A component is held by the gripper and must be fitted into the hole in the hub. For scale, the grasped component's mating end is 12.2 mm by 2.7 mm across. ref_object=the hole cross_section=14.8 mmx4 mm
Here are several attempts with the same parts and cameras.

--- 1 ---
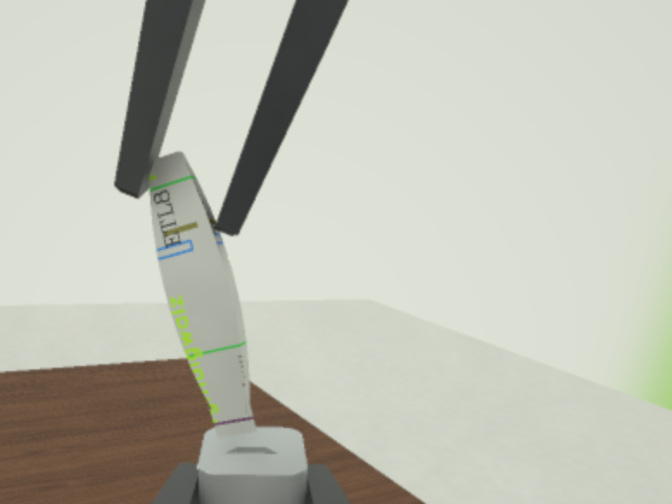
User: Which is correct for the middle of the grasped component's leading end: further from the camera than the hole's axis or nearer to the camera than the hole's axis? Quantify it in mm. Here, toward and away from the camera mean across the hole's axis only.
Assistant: further, 4 mm
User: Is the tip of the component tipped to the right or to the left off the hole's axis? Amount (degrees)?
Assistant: right, 14 degrees
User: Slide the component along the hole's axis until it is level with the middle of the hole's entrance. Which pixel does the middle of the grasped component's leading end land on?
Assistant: [238, 443]

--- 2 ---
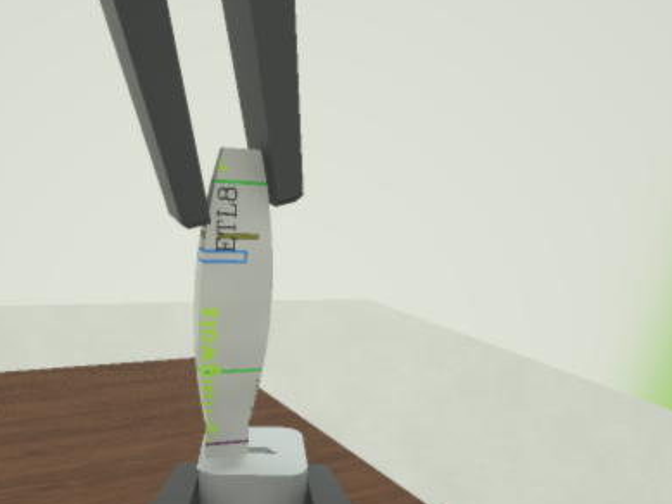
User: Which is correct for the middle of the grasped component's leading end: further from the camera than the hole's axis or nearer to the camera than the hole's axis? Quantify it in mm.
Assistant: nearer, 5 mm
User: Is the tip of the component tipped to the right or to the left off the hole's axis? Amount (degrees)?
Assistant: left, 3 degrees
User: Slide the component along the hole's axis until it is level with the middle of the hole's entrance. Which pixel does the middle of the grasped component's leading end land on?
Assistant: [224, 457]

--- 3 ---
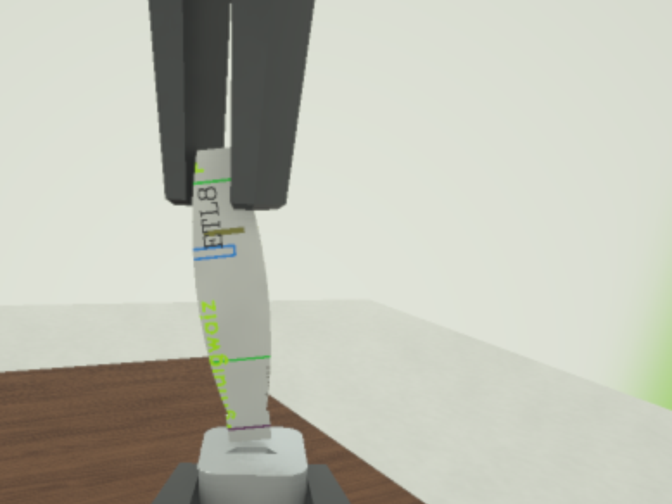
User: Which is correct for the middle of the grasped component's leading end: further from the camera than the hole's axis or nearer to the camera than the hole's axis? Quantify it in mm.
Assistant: further, 4 mm
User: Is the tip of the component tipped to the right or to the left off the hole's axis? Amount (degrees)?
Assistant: right, 7 degrees
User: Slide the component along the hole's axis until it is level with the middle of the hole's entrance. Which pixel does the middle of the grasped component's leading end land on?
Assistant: [250, 444]

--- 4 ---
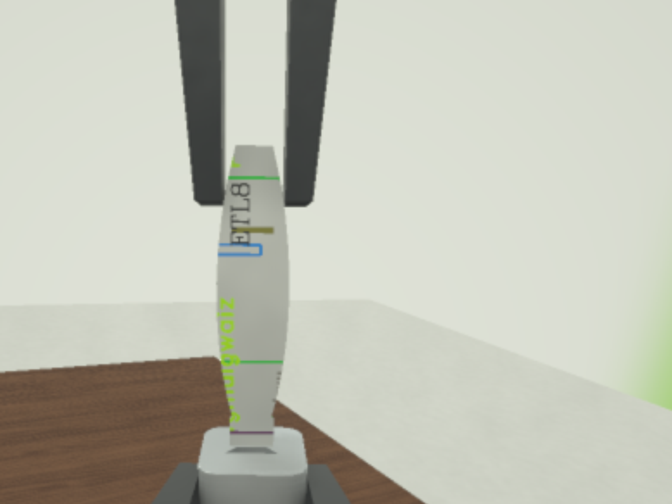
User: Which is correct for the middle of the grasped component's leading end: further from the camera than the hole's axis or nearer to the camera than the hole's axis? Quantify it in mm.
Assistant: 0 mm
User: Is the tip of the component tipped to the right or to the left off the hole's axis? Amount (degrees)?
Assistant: 0 degrees
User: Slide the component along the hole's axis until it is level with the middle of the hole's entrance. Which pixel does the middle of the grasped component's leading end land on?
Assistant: [251, 450]

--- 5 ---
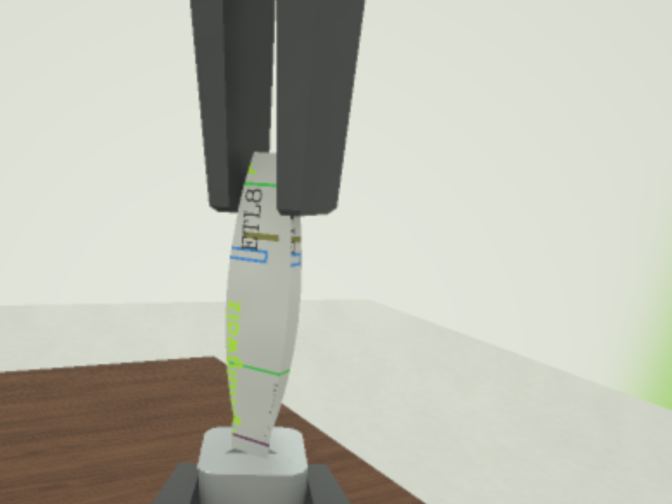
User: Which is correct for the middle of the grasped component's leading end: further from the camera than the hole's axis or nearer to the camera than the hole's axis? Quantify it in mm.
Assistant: nearer, 2 mm
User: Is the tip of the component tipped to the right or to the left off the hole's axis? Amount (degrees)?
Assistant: left, 3 degrees
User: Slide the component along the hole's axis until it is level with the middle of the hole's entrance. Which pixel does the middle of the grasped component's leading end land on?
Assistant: [251, 453]

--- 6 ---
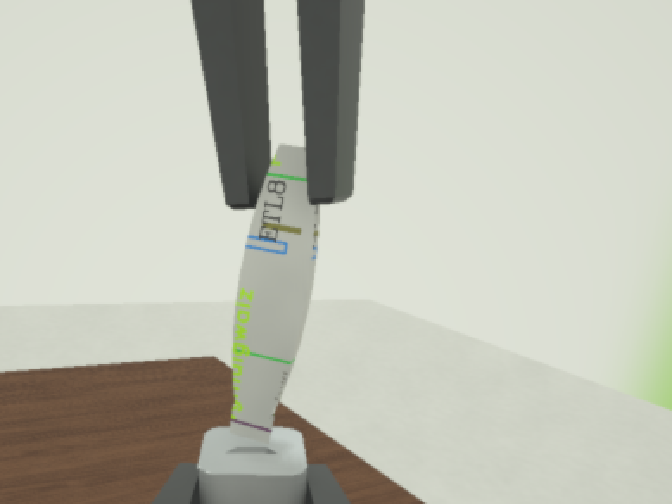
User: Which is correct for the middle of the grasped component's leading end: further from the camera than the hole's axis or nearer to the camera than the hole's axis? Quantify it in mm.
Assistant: further, 3 mm
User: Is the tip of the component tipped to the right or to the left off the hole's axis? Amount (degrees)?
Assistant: left, 8 degrees
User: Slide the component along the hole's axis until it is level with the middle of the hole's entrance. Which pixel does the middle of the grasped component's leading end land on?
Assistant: [250, 445]
